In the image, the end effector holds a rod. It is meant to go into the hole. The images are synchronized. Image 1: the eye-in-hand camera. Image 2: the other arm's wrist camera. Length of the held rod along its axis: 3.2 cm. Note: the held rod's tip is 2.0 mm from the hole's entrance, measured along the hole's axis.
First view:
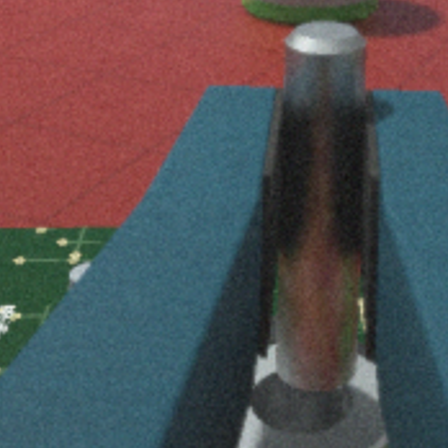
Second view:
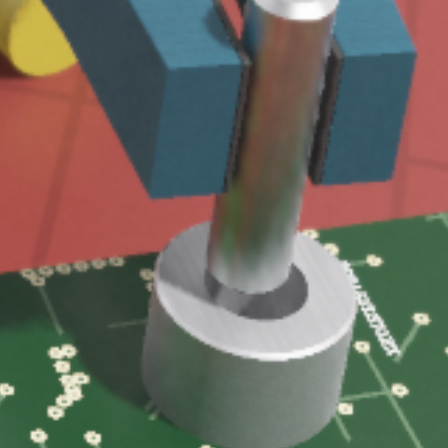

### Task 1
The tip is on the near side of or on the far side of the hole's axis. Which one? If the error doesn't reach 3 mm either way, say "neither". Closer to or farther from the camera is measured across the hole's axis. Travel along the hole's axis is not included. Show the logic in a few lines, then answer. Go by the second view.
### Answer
The second view: tip at [246, 271], hole at [256, 283]
The first view: tip at [316, 375], hole at [301, 399]
Let g be the gap along the axis, d the offset away from the second view's camera, and s the offset to the right in the second view
s ≈ -1.1 mm
In the second view it looks 0.9 mm out along the axis: 0.75 g + 0.66 d = 0.9
In the first view it looks 1.9 mm out along the axis: 0.84 g - 0.5 d + 0.23 s = 1.9
Solving: g = 2.0 mm, d = -0.9 mm
Answer: neither
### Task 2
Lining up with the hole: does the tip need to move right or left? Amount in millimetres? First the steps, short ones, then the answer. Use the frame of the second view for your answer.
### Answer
Tip at [246, 271], hole at [256, 283]
Gap along the axis ≈ 2.0 mm
Pushed straight in, it lands at [243, 287]
Its miss has a component of 11.8 px left
Scale that way ≈ 11.08 px/mm
Offset = 11.8 / 11.08 = 1.1 mm
Answer: 1.1 mm right
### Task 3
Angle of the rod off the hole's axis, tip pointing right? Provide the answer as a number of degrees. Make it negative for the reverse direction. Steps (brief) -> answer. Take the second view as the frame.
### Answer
Tip at [246, 271]
20 mm back along its center line: [275, 98]
If it were straight, that would be at [275, 98]
The difference has a component of 0.1 px left
At about 11.59 px/mm, that's 0.1 / 11.59 = 0.0 mm
Its top leans asin(0.0 / 20) = 0° that way
Answer: 0
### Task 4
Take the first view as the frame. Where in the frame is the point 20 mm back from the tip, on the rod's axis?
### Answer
[322, 163]
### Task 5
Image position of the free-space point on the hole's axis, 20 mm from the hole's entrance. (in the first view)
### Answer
[307, 185]
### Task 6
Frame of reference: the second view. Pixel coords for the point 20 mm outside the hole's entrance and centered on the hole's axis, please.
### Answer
[285, 111]
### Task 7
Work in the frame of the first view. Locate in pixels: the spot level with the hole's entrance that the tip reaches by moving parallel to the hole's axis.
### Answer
[315, 396]
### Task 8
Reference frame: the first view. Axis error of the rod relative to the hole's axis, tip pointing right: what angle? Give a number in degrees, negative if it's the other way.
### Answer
0
